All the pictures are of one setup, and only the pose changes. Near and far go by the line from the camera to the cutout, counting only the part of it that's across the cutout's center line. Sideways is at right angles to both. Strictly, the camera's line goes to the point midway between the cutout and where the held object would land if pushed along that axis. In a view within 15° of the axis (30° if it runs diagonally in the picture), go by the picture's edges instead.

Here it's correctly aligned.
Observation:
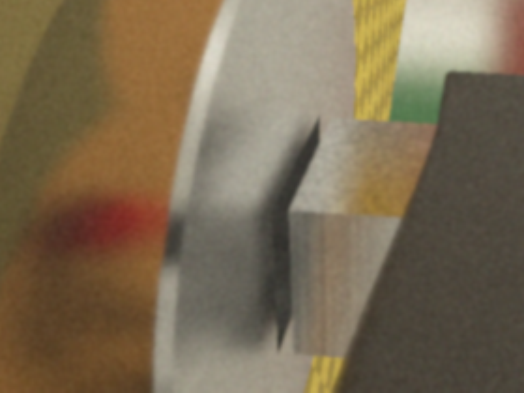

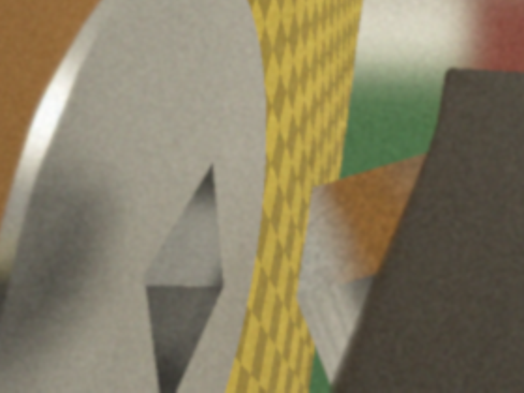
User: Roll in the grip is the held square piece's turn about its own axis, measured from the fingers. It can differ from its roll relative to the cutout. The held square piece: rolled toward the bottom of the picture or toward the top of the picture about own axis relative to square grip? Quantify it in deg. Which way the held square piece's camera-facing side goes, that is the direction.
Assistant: up, 1°
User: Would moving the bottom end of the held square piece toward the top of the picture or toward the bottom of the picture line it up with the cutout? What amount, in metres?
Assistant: up, 0.0022 m
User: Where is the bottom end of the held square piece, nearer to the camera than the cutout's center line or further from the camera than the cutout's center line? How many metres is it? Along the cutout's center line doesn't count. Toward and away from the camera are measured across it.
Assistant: further, 0.0030 m
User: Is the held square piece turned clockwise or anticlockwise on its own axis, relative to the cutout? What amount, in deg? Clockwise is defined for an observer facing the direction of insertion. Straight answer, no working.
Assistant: 0°
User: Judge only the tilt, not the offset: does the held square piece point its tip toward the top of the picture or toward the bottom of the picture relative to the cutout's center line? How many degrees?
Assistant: down, 16°

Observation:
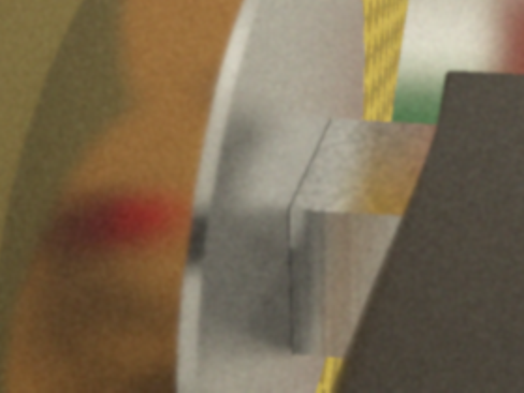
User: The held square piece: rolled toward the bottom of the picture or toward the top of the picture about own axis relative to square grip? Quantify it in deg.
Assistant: up, 1°
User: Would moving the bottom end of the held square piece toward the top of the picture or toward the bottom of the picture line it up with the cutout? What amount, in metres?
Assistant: 0.0000 m
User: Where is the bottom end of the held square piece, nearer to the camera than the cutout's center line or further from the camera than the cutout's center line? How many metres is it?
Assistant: nearer, 0.0001 m
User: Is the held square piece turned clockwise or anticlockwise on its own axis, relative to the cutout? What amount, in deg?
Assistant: 0°
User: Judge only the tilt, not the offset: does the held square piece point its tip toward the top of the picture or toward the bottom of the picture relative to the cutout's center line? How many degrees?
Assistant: 0°

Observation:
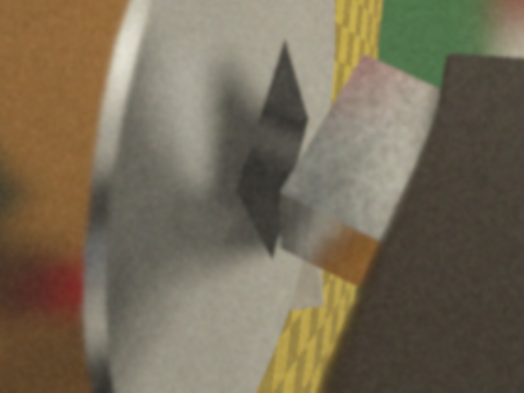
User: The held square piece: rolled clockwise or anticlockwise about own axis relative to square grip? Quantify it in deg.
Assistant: anticlockwise, 29°
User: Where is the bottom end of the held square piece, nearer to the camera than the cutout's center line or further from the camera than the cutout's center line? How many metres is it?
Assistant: further, 0.0026 m
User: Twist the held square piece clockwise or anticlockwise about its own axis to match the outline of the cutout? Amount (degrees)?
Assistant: clockwise, 1°
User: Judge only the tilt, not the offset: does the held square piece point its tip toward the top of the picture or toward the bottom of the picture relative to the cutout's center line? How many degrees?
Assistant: up, 21°

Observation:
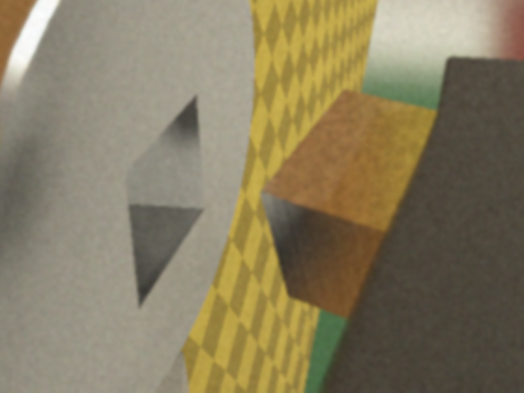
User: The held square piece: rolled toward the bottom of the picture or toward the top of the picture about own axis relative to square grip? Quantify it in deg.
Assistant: down, 13°
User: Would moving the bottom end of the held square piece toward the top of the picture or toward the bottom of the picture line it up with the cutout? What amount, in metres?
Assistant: down, 0.0023 m
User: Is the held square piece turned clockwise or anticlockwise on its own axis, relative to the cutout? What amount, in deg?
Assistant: anticlockwise, 13°
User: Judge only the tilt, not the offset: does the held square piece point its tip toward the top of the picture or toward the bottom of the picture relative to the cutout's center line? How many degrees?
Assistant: up, 11°

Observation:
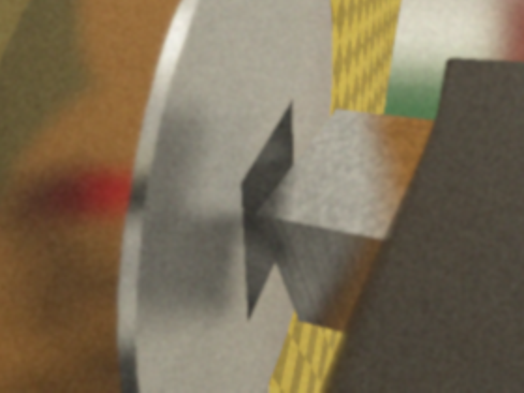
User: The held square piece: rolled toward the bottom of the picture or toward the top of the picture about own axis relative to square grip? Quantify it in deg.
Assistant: down, 13°
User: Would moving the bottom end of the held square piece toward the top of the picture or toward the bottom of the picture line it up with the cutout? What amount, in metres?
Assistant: up, 0.0007 m
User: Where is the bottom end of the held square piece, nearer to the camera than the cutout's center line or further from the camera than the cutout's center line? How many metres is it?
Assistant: further, 0.0053 m
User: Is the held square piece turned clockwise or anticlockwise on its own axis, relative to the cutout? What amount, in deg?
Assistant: anticlockwise, 12°
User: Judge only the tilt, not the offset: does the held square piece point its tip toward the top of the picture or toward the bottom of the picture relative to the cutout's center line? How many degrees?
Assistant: up, 5°

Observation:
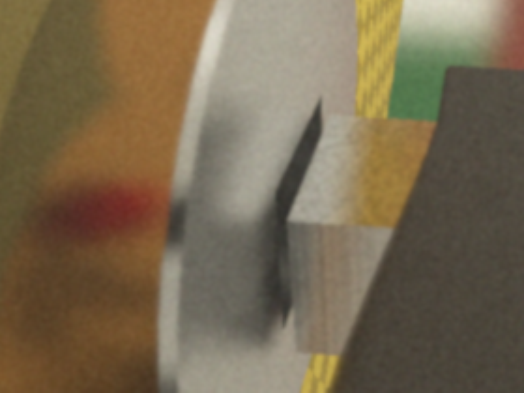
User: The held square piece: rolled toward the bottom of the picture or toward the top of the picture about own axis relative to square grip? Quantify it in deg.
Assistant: down, 5°
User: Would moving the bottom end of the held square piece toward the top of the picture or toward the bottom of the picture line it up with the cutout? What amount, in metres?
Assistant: up, 0.0030 m
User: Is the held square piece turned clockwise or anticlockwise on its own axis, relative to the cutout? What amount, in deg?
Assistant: anticlockwise, 2°
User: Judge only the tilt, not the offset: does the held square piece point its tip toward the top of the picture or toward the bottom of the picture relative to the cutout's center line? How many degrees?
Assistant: 0°

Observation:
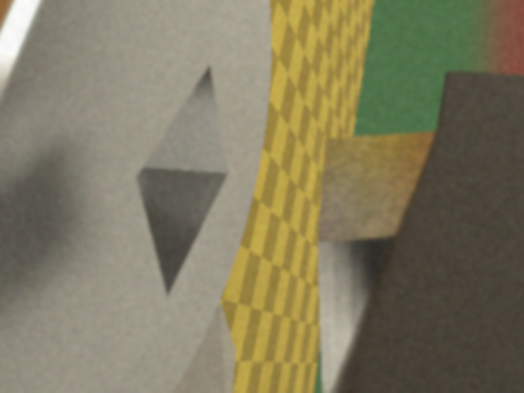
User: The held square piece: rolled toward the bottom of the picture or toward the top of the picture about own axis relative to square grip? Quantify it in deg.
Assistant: 0°
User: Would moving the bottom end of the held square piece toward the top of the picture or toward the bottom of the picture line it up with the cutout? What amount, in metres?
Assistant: up, 0.0099 m
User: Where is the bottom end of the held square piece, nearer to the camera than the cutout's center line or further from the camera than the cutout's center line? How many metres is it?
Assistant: nearer, 0.0018 m
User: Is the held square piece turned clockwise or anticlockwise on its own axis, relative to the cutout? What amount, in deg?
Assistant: clockwise, 12°
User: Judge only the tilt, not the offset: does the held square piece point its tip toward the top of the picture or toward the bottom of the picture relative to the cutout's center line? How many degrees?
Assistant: down, 8°
